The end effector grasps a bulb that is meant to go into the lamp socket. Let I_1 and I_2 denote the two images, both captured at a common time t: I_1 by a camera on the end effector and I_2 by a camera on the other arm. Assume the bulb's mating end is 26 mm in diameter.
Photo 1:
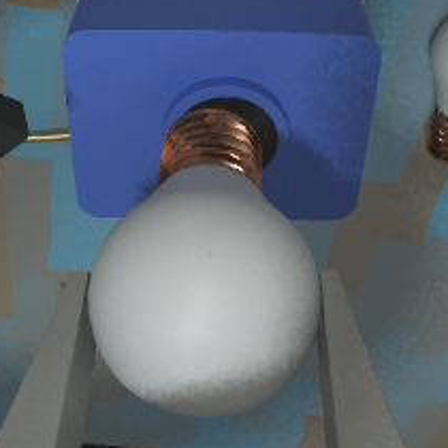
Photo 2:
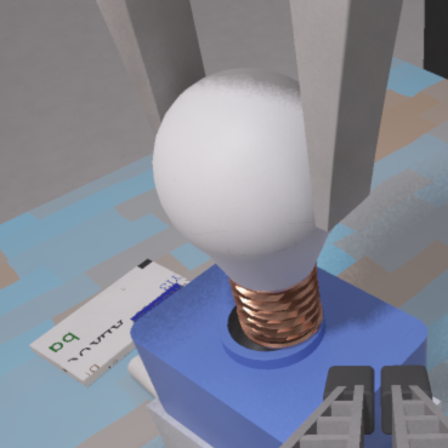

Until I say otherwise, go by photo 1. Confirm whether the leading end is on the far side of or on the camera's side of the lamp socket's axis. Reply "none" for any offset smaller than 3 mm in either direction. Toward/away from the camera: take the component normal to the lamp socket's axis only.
none
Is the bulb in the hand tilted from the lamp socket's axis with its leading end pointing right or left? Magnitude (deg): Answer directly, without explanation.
right, 2°
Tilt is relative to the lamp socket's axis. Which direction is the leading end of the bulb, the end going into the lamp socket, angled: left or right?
right
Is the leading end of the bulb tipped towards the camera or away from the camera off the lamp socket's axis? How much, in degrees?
away, 1°
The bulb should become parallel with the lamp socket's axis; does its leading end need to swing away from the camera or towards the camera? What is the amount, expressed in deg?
towards, 1°
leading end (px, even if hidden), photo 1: (212, 146)
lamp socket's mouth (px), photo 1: (225, 141)
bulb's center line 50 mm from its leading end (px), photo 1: (205, 281)
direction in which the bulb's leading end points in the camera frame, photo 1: [-0.02, -0.66, 0.75]
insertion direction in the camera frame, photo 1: [-0.05, -0.67, 0.74]
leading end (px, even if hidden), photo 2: (282, 319)
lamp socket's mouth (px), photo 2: (271, 318)
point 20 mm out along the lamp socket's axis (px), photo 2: (261, 271)
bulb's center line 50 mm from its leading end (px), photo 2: (258, 189)
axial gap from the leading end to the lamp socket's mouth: 1 mm
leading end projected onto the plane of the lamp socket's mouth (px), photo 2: (282, 320)
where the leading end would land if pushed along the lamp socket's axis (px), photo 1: (212, 145)
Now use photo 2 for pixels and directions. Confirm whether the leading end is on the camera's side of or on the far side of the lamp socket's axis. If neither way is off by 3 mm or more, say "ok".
ok
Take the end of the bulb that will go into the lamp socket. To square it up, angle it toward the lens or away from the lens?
Toward the lens
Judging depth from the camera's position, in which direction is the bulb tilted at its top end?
Toward the camera's position
